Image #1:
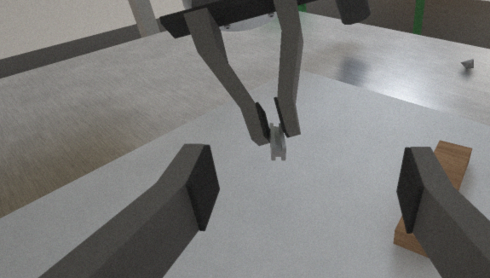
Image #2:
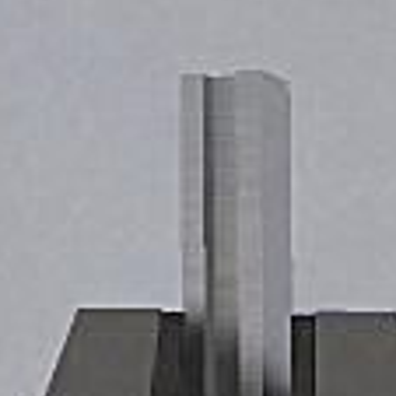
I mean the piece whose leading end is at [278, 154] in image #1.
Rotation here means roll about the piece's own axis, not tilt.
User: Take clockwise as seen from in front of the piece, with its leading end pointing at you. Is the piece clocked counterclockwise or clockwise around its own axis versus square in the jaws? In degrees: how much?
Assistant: Clockwise, 20 degrees
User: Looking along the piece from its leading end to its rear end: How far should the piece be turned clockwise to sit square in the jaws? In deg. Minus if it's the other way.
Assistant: -20
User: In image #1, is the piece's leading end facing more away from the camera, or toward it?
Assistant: Toward
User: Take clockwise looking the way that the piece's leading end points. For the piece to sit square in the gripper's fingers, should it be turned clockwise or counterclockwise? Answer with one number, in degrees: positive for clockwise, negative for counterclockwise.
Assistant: +20
